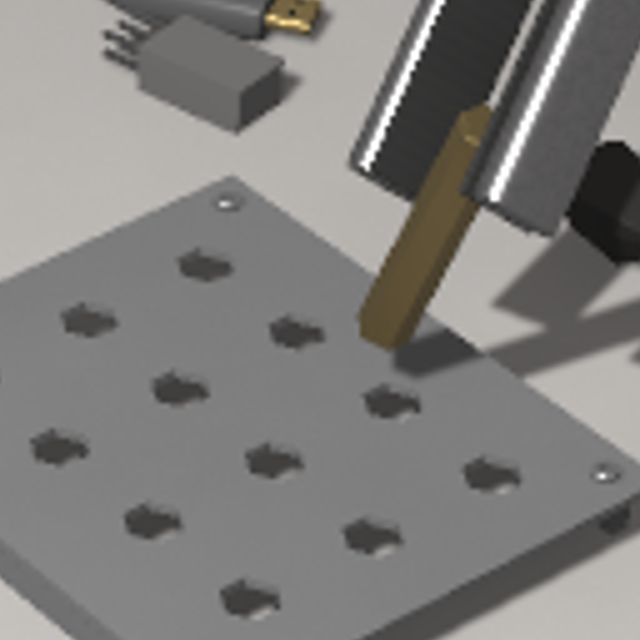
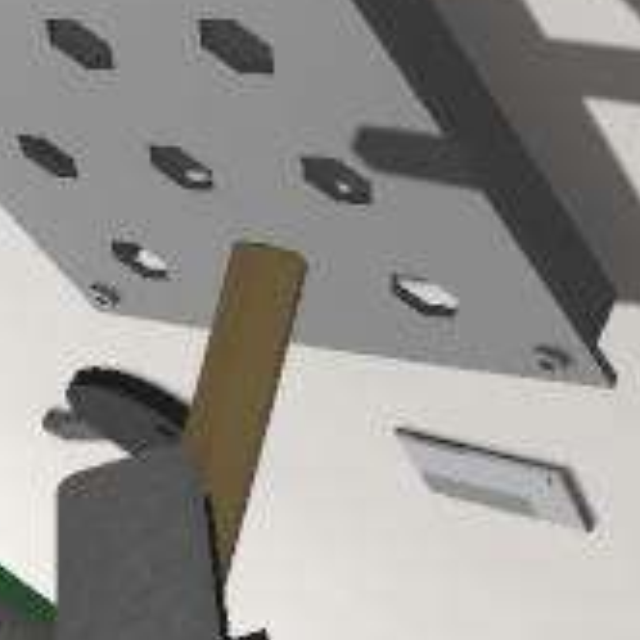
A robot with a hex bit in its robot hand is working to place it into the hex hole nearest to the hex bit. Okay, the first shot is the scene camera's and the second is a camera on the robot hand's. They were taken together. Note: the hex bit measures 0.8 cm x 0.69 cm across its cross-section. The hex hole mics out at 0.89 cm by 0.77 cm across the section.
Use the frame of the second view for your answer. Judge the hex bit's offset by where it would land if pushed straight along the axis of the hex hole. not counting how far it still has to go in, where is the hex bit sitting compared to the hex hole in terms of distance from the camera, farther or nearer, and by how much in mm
nearer, 2 mm
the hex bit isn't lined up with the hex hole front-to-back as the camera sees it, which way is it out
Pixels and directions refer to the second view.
forward, toward the camera
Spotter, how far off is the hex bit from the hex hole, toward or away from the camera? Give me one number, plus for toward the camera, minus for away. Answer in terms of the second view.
+2 mm
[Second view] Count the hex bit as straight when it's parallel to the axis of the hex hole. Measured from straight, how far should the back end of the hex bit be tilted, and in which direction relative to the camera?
15.8°, toward the camera
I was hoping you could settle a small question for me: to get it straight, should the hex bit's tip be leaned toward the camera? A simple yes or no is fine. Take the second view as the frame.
No
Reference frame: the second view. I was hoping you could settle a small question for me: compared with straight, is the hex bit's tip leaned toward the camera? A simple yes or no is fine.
Yes
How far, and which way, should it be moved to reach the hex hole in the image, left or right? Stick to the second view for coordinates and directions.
2 mm right
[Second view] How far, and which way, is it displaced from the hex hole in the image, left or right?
2 mm left
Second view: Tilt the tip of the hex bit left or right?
Right
